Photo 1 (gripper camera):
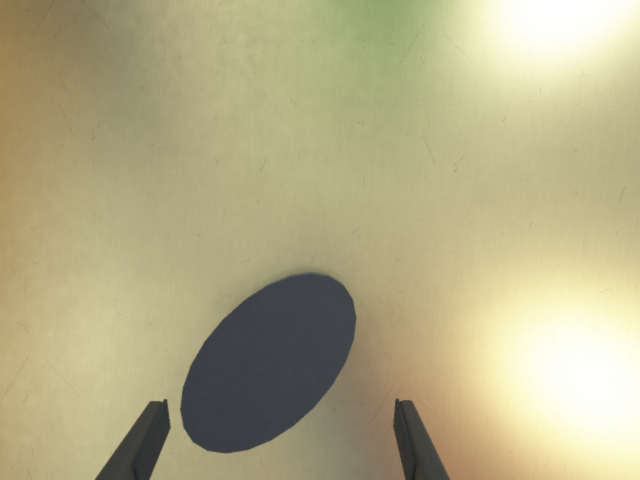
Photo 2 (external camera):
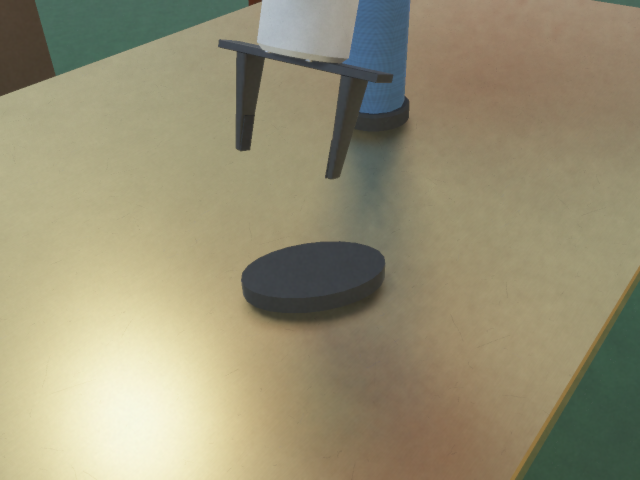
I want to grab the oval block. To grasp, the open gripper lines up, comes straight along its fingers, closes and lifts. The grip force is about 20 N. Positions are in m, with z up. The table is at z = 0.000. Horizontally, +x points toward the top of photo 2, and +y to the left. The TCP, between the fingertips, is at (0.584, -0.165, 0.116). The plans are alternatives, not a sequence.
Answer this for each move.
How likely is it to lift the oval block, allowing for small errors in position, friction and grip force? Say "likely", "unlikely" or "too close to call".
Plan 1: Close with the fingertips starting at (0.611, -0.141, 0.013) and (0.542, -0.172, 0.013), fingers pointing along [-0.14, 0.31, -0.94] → likely
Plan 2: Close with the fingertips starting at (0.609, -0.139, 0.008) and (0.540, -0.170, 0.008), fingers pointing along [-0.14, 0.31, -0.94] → likely
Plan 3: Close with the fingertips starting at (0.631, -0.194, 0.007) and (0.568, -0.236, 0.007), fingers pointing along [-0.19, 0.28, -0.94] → too close to call
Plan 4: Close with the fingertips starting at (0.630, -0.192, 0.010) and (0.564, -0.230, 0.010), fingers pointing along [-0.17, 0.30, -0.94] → likely
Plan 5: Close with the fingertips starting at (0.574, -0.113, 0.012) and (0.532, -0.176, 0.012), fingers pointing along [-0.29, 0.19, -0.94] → unlikely
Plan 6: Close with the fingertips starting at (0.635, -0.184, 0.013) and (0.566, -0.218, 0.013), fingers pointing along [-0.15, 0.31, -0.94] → unlikely
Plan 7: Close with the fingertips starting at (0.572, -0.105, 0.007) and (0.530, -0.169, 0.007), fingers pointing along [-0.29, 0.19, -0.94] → unlikely
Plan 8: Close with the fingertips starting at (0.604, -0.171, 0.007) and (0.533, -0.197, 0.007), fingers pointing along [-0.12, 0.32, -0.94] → unlikely
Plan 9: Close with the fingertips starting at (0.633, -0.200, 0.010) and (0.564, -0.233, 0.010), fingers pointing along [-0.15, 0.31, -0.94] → likely
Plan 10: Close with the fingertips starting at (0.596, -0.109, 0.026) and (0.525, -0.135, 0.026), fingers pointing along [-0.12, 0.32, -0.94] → unlikely
